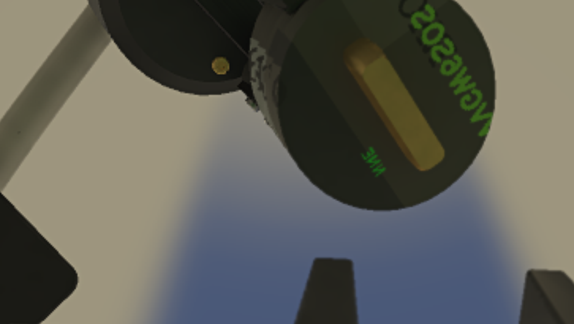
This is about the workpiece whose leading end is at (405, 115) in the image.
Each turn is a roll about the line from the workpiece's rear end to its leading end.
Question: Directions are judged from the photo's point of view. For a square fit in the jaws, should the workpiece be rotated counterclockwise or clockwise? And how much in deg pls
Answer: 7 deg counterclockwise
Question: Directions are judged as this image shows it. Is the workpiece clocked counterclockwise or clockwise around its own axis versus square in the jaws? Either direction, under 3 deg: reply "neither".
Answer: Clockwise
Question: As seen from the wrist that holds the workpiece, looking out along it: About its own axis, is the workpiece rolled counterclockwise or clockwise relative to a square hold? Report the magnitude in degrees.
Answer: 7 deg counterclockwise
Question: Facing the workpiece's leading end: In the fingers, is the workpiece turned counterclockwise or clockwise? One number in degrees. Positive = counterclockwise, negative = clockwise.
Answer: -7
